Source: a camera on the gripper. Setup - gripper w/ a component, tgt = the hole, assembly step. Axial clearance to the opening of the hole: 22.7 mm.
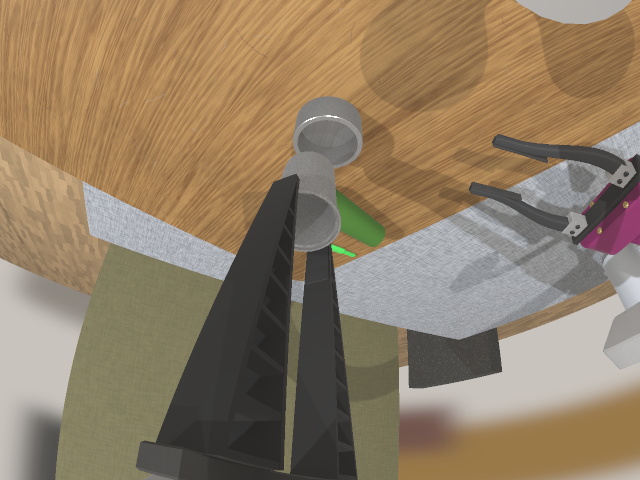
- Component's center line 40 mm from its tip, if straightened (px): [303, 230]
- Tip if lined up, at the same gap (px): [326, 169]
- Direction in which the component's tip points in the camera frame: [0.03, -0.64, 0.77]
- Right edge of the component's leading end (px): [334, 176]
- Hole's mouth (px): [327, 144]
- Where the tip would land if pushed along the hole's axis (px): [311, 149]
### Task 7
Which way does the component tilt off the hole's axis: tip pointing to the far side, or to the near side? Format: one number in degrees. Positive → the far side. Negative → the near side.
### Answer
+18
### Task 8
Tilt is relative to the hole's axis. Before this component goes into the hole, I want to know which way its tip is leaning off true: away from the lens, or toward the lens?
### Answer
Away from the lens
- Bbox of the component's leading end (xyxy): [284, 151, 334, 195]
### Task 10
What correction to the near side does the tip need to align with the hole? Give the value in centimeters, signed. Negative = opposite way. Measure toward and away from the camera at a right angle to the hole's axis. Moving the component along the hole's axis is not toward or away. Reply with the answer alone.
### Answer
+0.5
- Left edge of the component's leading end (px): [284, 172]
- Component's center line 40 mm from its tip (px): [304, 212]
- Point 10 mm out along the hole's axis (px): [327, 154]
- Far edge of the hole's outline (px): [325, 165]
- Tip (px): [309, 174]
